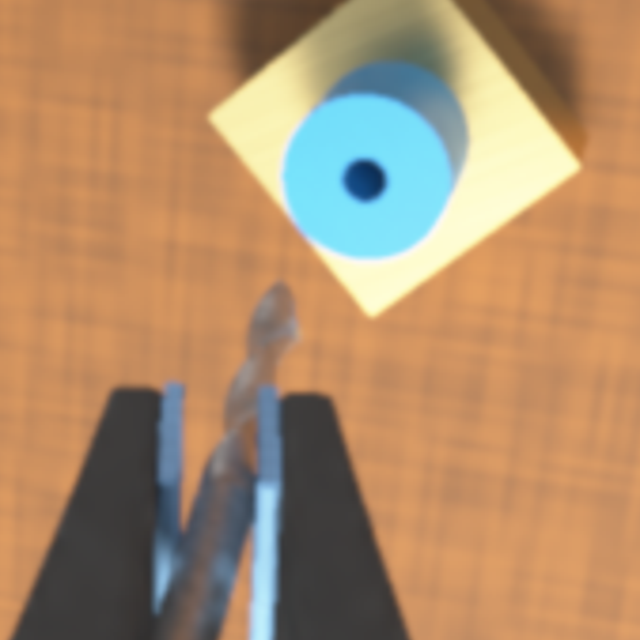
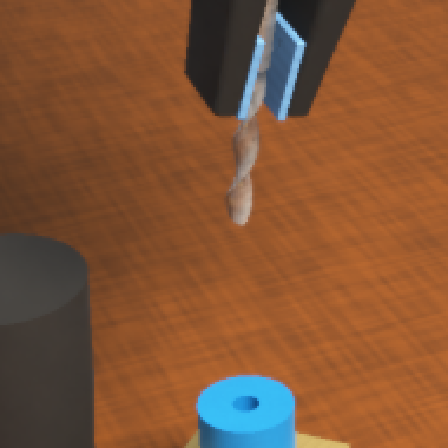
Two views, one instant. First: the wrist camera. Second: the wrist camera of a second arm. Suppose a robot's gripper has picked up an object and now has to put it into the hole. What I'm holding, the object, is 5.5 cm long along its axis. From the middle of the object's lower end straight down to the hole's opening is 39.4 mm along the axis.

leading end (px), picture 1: (283, 303)
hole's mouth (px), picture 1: (364, 180)
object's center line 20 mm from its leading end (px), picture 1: (246, 428)
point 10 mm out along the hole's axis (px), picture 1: (346, 207)
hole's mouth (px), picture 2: (245, 403)
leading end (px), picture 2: (236, 217)
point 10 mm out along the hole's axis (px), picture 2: (243, 358)
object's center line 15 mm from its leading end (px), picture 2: (245, 145)
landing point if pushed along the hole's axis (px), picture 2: (245, 403)
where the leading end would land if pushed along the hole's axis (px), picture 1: (364, 180)
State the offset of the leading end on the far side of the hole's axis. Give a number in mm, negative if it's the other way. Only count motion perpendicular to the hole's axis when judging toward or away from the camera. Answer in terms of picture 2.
0.0
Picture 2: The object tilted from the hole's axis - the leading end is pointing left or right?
left
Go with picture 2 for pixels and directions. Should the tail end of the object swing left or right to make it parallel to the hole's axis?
left
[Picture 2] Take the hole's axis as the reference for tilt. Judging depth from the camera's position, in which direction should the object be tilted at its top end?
Away from the camera's position
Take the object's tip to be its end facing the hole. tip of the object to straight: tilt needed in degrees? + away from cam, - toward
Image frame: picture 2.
-7.5°
